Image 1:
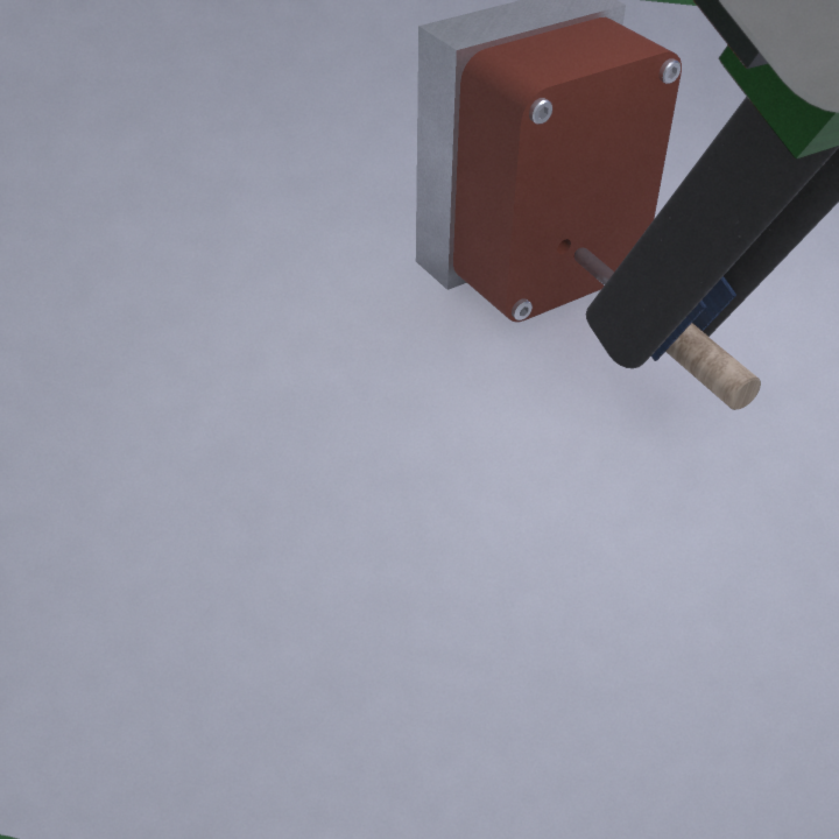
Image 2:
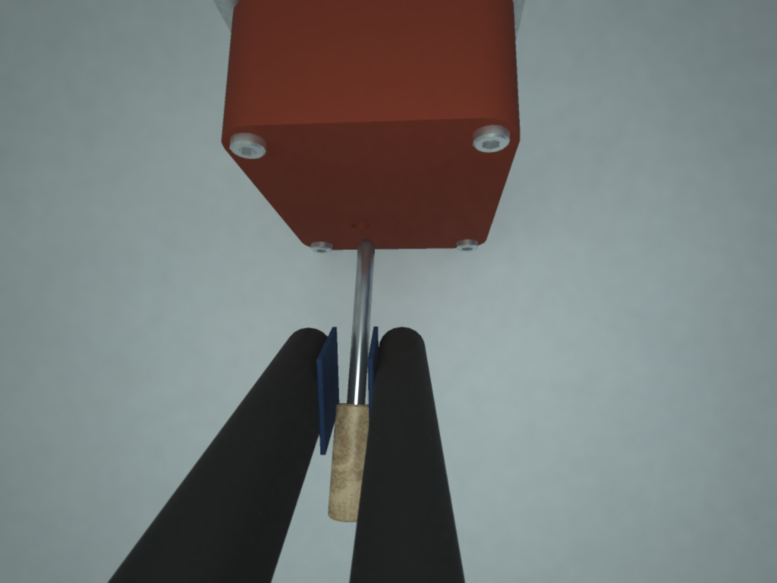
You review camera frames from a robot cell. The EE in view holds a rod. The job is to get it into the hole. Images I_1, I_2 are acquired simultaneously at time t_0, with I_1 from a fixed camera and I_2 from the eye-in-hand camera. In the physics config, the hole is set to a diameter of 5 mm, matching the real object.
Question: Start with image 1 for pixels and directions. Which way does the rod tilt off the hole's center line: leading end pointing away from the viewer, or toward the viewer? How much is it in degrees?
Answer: 1.3 degrees away

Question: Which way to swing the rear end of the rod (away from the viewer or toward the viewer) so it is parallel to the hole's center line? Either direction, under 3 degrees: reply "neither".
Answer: neither

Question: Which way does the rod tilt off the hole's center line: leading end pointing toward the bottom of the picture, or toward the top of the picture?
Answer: up

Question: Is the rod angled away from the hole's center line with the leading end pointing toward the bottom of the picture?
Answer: no

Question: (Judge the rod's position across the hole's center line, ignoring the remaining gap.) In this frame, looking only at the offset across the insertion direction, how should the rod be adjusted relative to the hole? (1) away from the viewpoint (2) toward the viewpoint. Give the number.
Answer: 2

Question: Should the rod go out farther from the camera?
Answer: No
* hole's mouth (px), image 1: (564, 246)
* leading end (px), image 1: (577, 251)
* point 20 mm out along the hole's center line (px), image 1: (609, 281)
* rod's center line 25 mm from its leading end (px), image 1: (632, 298)
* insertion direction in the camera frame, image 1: [-0.55, -0.57, 0.61]
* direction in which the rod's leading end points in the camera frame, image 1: [-0.51, -0.60, 0.62]
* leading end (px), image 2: (366, 239)
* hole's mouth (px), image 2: (360, 225)
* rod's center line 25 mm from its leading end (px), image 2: (360, 332)
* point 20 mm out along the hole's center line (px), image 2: (358, 298)
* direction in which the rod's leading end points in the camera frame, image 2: [0.05, -0.98, 0.20]
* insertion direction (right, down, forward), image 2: [0.01, -0.98, 0.22]
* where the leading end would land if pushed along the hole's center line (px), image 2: (367, 225)
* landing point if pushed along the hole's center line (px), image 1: (568, 245)

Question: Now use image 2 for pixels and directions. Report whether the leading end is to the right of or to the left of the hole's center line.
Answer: right

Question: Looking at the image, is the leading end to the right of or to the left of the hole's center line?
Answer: right
